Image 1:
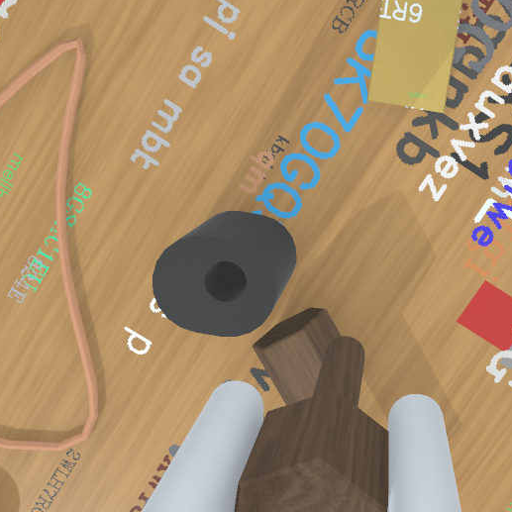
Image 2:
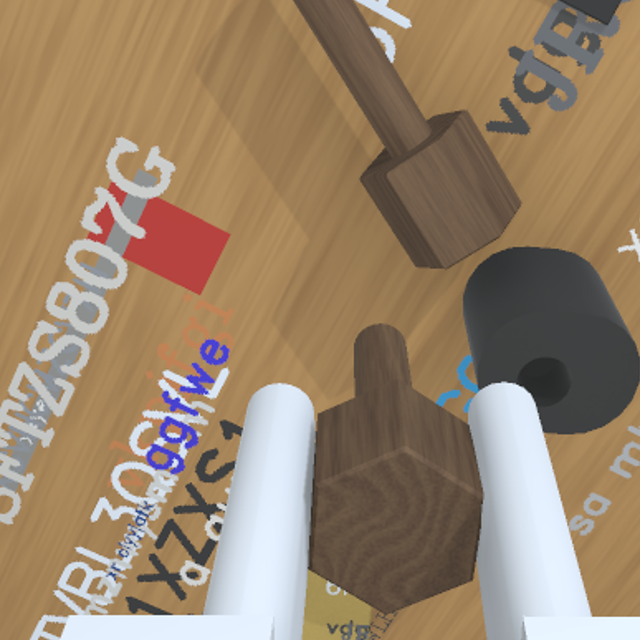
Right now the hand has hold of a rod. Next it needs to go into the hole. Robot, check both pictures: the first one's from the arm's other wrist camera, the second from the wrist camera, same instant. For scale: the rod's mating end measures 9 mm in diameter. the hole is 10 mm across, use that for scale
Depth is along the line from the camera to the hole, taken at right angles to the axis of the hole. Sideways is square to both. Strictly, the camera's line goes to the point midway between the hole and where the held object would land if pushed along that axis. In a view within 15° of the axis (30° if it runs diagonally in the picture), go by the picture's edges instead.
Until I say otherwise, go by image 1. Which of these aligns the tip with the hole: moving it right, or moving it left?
Left

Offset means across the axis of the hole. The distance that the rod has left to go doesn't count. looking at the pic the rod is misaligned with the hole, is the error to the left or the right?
to the right
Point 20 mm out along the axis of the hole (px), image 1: [203, 306]
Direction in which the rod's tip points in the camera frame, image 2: [0.01, -0.44, 0.90]
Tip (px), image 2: [379, 348]
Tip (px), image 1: [345, 354]
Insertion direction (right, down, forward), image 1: [0.01, -0.18, 0.98]
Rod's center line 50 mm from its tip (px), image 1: [317, 481]

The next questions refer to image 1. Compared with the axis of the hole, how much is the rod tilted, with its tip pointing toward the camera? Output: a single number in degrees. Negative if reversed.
2
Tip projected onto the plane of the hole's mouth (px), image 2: [379, 324]
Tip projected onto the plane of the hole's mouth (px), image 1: [348, 337]
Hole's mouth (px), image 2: [543, 382]
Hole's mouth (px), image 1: [225, 281]
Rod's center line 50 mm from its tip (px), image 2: [391, 484]
